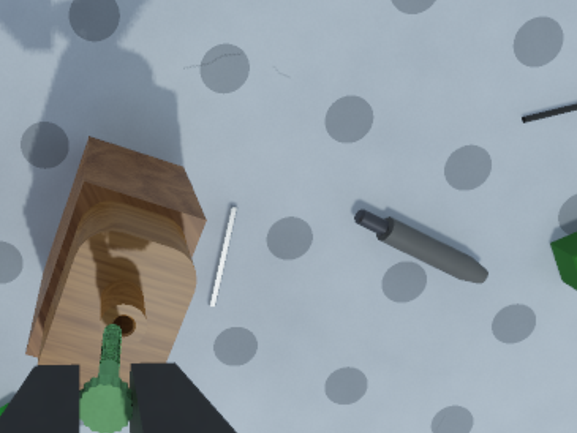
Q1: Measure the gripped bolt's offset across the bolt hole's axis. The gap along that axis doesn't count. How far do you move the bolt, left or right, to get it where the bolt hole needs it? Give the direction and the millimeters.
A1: 2.3 mm right
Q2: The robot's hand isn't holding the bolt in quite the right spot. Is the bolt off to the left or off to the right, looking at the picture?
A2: It's off to the left.
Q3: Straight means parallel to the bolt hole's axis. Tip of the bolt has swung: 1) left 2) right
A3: 2
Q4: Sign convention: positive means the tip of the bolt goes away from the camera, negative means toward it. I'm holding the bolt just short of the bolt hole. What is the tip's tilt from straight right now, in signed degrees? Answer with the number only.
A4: 2
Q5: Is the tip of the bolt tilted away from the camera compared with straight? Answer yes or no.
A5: yes
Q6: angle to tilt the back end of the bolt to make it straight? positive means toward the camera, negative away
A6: -2°
